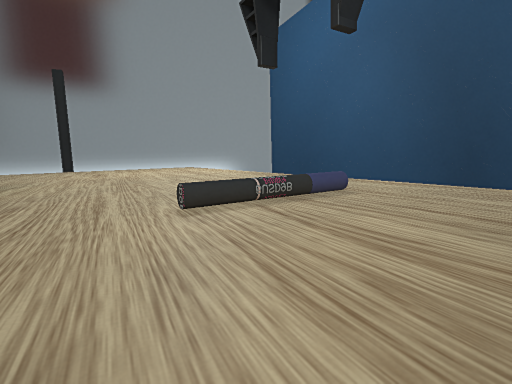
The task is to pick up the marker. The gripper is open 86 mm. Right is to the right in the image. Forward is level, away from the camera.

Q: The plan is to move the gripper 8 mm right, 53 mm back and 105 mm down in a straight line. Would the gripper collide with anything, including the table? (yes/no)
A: no
